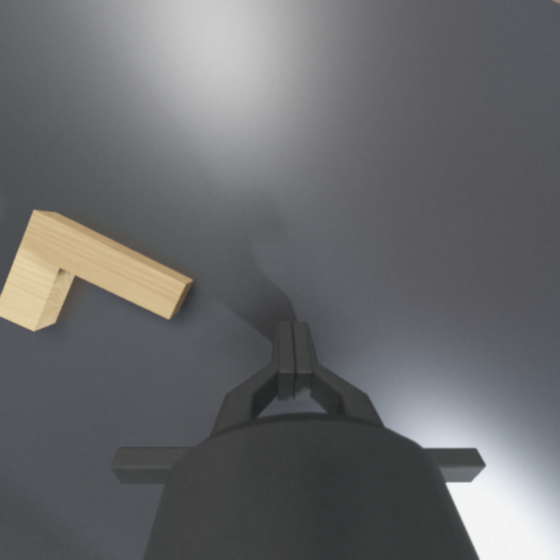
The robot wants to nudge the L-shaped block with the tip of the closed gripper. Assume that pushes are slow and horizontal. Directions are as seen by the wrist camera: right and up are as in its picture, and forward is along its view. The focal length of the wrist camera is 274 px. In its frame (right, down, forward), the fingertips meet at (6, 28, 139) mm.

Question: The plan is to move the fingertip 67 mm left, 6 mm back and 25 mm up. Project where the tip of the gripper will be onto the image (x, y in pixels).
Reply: (153, 286)

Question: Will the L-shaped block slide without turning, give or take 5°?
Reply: Yes
